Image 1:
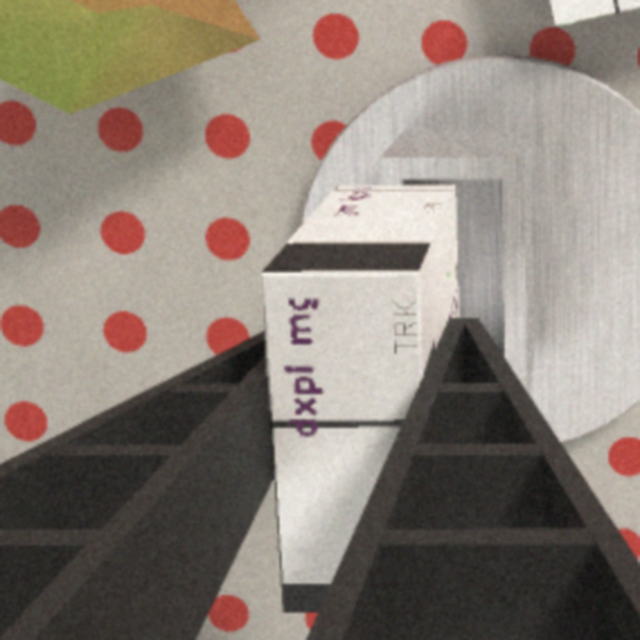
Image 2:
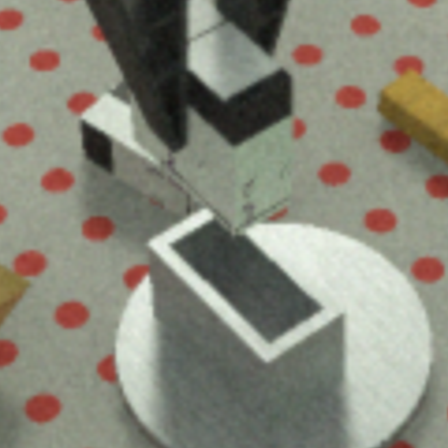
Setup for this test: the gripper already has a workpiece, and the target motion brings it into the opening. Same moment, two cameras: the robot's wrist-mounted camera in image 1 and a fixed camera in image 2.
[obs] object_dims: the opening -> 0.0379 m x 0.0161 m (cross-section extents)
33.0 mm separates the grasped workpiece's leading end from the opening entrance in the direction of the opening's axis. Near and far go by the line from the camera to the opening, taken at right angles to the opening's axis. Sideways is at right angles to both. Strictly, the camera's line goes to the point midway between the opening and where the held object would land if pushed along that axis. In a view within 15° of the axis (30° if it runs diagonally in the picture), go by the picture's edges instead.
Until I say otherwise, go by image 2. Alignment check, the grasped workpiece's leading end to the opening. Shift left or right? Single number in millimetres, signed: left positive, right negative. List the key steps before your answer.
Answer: Leading end at (211, 171), opening at (245, 276)
Gap along the axis ≈ 33.0 mm
Pushed straight in, it lands at (215, 266)
Its miss has a component of 29.0 px left
Scale that way ≈ 4.32 px/mm
Offset = 29.0 / 4.32 = 6.7 mm
Final answer: -6.7
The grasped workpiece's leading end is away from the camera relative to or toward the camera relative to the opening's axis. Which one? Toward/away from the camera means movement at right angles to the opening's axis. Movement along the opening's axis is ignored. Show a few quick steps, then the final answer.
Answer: Image 2: leading end at (211, 171), opening at (245, 276)
Image 1: leading end at (401, 319), opening at (454, 291)
Let g be the gap along the axis, d the offset away from image 2's camera, and s the offset to the right in image 2
s ≈ -6.7 mm
In image 2 it looks 23.4 mm out along the axis: 0.63 g + 0.78 d + 0.01 s = 23.4
In image 1 it looks 5.9 mm out along the axis: 0.32 g - 0.91 d + 0.26 s = 5.9
Solving: g = 33.2 mm, d = 3.3 mm
Final answer: Away
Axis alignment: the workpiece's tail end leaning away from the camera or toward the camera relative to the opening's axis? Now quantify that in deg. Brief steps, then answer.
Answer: Leading end at (211, 171)
30 mm back along its center line: (208, 75)
If it were straight, that would be at (206, 76)
The difference has a component of 0.7 px away from the camera
At about 3.38 px/mm, that's 0.7 / 3.38 = 0.2 mm
Its tail end leans asin(0.2 / 30) = 0° that way
Final answer: 0 degrees
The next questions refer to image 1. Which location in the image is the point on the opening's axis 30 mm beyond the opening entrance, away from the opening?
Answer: (431, 357)
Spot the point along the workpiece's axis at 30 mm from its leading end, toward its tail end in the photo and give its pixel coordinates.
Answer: (364, 410)
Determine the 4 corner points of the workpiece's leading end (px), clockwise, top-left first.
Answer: (337, 185), (455, 184), (462, 447), (350, 448)
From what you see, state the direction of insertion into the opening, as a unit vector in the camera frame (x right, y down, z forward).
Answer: [0.00, -0.21, 0.98]
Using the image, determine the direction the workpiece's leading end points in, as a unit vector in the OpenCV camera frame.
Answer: [-0.02, -0.21, 0.98]
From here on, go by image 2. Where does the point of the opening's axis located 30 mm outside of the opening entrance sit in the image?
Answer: (242, 190)
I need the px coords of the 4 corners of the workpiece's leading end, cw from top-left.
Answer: (132, 139), (188, 108), (291, 204), (235, 238)
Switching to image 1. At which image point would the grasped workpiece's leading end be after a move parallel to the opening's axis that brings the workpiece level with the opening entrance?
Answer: (432, 253)
